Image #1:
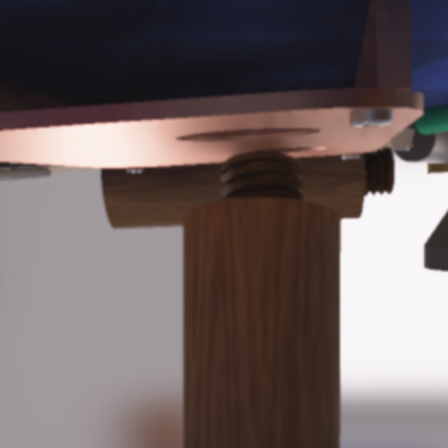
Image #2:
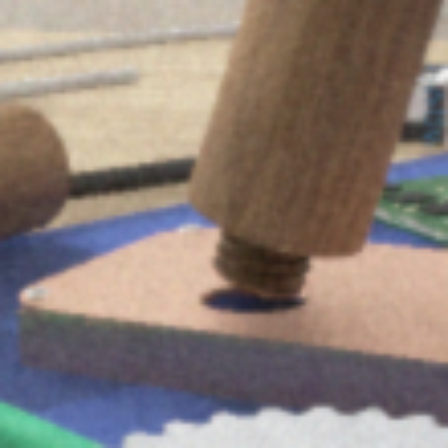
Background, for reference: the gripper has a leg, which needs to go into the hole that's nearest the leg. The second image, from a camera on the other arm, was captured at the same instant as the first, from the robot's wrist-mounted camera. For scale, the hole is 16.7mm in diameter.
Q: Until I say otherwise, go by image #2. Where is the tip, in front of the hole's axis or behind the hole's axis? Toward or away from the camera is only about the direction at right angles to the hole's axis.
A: Behind
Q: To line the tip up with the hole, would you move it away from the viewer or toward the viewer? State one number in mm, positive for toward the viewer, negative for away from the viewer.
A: 3.7
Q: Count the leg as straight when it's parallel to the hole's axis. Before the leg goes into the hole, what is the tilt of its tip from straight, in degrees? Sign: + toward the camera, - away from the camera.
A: -7°
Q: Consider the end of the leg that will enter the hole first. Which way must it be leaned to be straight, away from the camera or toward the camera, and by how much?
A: Toward the camera, 7°
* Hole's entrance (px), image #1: (279, 150)
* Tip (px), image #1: (262, 165)
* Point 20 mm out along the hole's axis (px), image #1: (284, 257)
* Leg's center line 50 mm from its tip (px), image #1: (261, 430)
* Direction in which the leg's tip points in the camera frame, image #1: [0.00, -0.99, 0.12]
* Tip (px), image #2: (256, 278)
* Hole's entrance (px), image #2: (253, 298)
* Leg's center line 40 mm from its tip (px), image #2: (330, 45)
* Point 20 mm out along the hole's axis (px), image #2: (252, 175)
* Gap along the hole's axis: 2.4 mm
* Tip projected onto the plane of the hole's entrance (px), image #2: (256, 292)
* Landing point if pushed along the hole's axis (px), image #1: (261, 152)
